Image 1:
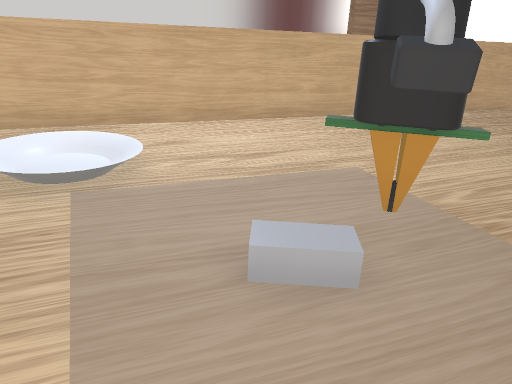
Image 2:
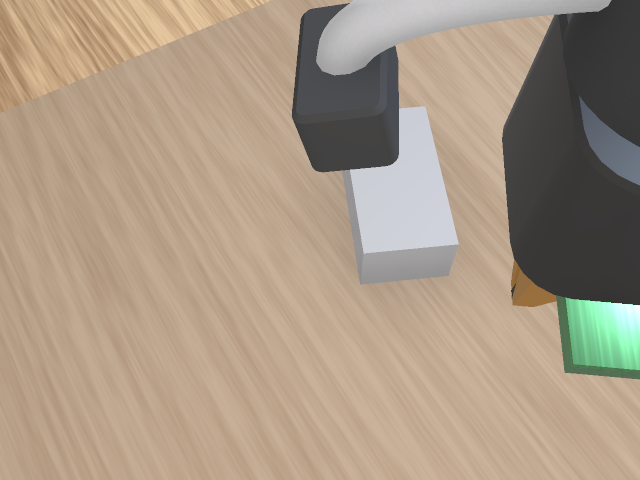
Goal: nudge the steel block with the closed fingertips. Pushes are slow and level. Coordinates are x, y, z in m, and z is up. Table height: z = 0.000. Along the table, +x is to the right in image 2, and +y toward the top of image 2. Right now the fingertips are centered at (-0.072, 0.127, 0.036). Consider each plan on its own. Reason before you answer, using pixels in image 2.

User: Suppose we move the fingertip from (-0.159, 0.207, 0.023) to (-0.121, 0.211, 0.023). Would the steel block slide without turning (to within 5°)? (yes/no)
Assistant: Center of mass: (393, 193)
Path: (303, 152) to (384, 146)
Looking along the push, its line passes 0.021 m left of the center of mass.
Pushing on the left turns it clockwise.
Answer: no

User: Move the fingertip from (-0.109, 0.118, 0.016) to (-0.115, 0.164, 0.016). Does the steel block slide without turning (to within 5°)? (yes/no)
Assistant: Center of mass: (393, 193)
Path: (422, 336) to (403, 239)
The line of the push goes through the center of mass.
That leaves almost no lever to turn it.
Answer: yes

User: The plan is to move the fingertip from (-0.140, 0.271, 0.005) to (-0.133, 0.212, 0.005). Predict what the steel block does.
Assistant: Center of mass: (393, 193)
Path: (342, 78) to (357, 167)
Looking along the push, its line passes 0.013 m right of the center of mass.
Pushing on the right turns it counterclockwise.
Answer: It slides, and turns counterclockwise by about 5° (seen from above).

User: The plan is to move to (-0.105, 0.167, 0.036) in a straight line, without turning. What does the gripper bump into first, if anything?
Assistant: Path of the gripper's tip: (521, 295) to (430, 209)
Height above the table: 0.036 m to 0.036 m
Nothing is in the way.
Answer: Nothing

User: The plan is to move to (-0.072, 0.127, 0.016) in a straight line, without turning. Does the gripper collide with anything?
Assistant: Path of the gripper's tip: (521, 295) to (509, 316)
Height above the table: 0.036 m to 0.016 m
Nothing is in the way.
Answer: No.

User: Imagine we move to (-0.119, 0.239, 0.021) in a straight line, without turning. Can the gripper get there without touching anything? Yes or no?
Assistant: Path of the gripper's tip: (521, 295) to (387, 102)
Height above the table: 0.036 m to 0.021 m
After 0.061 m, a finger hits the steel block at (445, 191).
Answer: No
